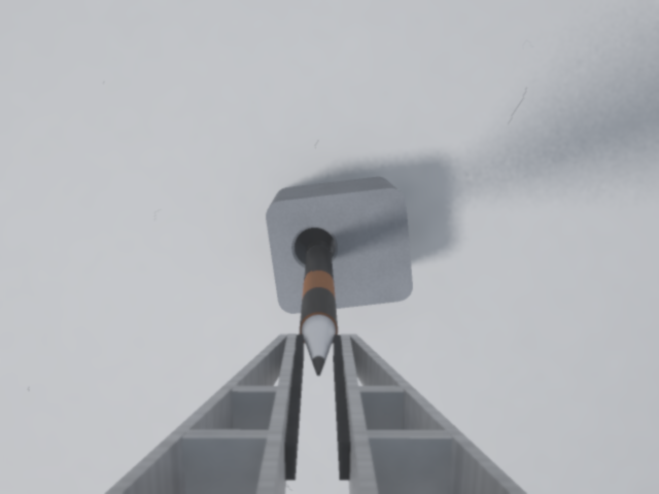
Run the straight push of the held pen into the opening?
Yes. It's lined up and straight, so push it straight in.
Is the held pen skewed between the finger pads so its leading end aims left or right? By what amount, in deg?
0.1 degrees left
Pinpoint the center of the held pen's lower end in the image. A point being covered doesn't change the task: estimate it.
(318, 251)
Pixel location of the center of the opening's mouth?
(314, 248)
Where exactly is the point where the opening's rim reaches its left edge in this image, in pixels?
(294, 248)
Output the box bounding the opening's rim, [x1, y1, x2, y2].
[294, 227, 335, 267]
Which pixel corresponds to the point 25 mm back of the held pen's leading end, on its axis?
(318, 270)
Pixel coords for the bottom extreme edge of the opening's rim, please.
(314, 267)
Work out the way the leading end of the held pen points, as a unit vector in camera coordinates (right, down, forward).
[-0.02, -0.24, 0.97]
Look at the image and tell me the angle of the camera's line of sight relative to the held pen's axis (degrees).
14.2
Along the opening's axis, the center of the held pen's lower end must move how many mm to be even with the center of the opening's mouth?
Can't tell exactly when looking along the axis: probably 0 to 4 mm. A look from the side would help.
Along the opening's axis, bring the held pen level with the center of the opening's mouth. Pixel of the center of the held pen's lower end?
(318, 251)
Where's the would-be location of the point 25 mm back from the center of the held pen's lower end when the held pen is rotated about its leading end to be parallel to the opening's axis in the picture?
(318, 270)
